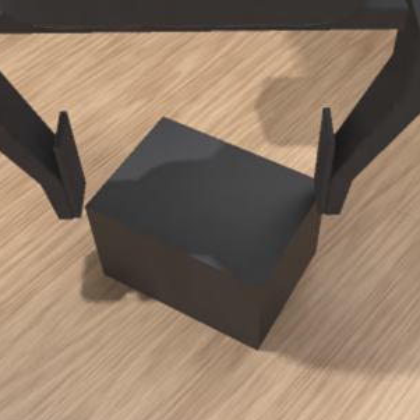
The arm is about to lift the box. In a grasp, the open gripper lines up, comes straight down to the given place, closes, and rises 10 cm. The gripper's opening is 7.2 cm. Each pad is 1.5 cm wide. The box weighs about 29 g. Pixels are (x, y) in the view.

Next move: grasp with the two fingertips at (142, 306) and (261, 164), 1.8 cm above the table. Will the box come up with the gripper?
Yes.
